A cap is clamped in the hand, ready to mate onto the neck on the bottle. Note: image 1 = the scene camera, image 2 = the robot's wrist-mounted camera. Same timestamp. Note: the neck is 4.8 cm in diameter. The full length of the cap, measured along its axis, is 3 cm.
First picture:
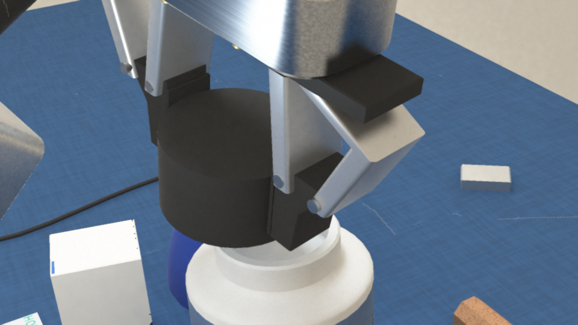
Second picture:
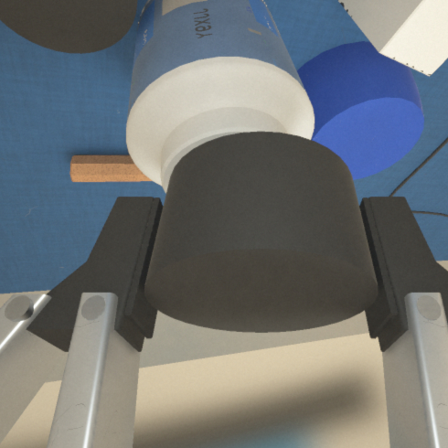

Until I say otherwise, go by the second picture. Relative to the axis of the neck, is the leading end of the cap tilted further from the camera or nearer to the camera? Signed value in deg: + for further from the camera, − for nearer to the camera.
1

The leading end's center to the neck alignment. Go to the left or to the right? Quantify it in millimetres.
Left, 8.5 mm

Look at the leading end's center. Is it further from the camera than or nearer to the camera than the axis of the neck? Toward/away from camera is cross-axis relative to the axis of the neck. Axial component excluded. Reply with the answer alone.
Nearer

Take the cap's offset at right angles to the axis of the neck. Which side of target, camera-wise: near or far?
Near.

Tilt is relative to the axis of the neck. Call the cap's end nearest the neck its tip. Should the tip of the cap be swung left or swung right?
It should be swung left.

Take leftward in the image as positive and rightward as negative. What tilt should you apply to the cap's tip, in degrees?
11°
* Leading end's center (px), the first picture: [233, 197]
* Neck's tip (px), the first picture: [276, 229]
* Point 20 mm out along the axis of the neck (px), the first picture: [273, 184]
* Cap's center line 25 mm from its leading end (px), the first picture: [236, 141]
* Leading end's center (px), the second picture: [261, 194]
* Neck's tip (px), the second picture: [231, 177]
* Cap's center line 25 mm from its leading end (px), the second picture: [261, 280]
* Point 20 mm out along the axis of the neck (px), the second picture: [239, 228]
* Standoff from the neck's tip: 17.2 mm
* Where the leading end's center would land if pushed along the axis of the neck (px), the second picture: [251, 150]
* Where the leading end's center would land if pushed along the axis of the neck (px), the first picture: [237, 236]
